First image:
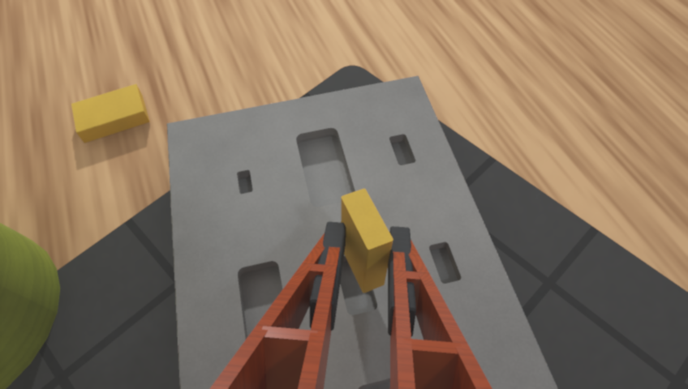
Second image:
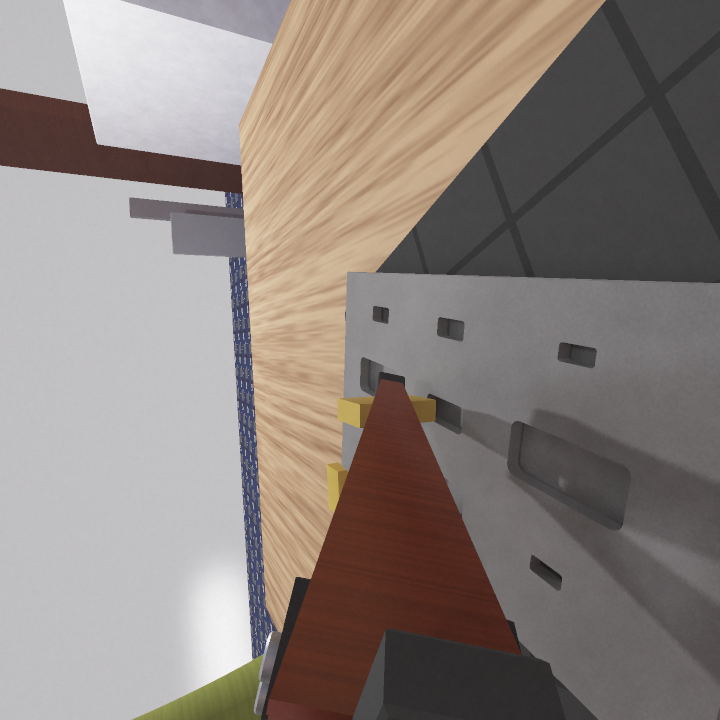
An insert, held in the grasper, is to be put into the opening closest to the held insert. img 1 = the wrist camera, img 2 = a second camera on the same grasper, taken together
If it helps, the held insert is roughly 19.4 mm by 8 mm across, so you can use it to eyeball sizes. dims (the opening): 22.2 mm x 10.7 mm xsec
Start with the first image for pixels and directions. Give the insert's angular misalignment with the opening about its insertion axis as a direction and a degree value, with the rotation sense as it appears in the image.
anticlockwise 10 deg
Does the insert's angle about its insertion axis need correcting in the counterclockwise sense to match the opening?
No.
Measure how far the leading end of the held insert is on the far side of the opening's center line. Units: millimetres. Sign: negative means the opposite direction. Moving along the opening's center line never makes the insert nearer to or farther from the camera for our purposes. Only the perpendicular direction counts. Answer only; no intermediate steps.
3
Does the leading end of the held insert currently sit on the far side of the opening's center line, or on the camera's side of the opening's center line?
far side
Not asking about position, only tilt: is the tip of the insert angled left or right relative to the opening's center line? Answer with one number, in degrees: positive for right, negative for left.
-2
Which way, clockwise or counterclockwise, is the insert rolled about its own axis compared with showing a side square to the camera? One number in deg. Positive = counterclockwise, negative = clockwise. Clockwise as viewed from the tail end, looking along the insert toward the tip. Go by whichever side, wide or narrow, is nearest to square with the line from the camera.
29
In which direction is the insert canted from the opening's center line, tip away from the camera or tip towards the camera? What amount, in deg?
towards, 2 degrees
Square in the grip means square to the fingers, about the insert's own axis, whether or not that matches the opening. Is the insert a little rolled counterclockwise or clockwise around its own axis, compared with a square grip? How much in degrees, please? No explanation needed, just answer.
counterclockwise, 28 degrees
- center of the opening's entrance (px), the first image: (355, 282)
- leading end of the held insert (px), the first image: (361, 264)
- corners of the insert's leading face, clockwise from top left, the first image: (340, 245), (360, 237), (385, 284), (363, 293)
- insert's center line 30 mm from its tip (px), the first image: (366, 218)
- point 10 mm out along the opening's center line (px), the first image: (355, 271)
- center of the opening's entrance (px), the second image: (443, 413)
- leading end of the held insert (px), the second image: (420, 407)
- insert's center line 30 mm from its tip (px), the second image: (349, 412)
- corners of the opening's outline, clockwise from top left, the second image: (427, 392), (463, 408), (461, 436), (425, 417)
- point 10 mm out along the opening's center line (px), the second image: (422, 416)
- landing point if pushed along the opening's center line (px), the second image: (440, 404)
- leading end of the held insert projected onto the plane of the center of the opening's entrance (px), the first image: (361, 275)
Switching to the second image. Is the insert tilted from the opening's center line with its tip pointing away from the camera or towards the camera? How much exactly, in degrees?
towards, 1 degree
